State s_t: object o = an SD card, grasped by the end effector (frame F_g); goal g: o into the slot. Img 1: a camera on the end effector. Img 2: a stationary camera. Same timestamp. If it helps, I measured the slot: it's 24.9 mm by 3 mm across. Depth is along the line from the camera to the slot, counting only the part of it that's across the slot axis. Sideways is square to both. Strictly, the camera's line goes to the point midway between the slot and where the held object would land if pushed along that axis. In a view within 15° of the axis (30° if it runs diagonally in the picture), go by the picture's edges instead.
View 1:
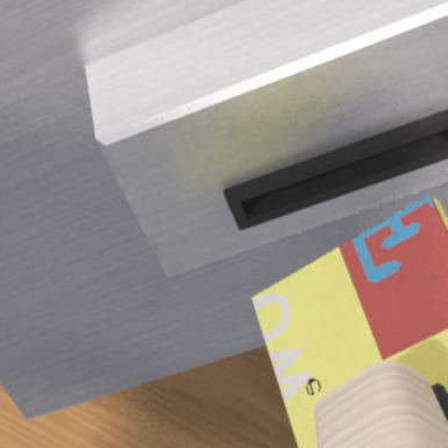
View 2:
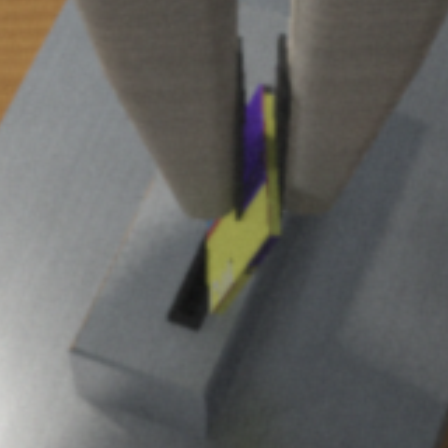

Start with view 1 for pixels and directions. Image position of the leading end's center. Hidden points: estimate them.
(339, 250)

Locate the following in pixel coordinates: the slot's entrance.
(344, 175)

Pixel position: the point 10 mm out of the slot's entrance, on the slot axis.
(369, 230)

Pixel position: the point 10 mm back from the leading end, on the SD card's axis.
(370, 328)

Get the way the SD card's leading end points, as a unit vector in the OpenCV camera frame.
[-0.11, -0.78, 0.61]

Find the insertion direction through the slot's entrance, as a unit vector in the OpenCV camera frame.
[0.00, -0.60, 0.80]

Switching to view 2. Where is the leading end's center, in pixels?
(213, 245)

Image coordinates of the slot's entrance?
(213, 255)

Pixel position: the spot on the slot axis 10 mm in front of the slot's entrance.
(213, 224)

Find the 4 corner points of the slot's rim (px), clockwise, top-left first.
(232, 194), (248, 199), (193, 318), (177, 312)

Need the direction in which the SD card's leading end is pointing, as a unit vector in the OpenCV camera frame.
[-0.22, 0.26, 0.94]

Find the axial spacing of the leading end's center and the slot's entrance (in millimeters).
10.0 mm

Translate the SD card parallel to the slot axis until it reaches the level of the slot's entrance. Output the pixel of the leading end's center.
(213, 276)

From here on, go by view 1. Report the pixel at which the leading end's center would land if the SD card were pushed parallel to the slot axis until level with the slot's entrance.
(316, 195)

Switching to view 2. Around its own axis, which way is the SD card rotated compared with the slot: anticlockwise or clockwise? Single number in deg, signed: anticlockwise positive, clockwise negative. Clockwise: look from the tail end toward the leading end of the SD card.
25

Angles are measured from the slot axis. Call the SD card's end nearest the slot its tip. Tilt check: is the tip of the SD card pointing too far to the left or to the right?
left

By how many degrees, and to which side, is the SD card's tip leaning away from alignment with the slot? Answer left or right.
15 degrees, left

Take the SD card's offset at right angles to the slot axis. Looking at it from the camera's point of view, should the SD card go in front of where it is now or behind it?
behind

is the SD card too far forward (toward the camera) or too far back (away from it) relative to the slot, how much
too far forward, 4.1 mm

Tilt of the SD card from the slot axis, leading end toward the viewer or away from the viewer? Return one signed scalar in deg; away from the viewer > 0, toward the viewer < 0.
7

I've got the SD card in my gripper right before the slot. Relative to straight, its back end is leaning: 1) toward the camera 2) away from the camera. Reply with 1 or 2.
1

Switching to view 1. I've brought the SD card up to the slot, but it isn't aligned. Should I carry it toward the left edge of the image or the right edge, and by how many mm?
The right edge, 3.8 mm

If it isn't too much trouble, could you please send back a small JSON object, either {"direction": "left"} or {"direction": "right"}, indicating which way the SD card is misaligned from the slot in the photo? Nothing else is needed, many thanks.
{"direction": "left"}

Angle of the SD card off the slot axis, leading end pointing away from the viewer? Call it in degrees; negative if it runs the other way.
-16

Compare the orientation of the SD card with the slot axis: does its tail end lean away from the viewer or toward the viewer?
Away
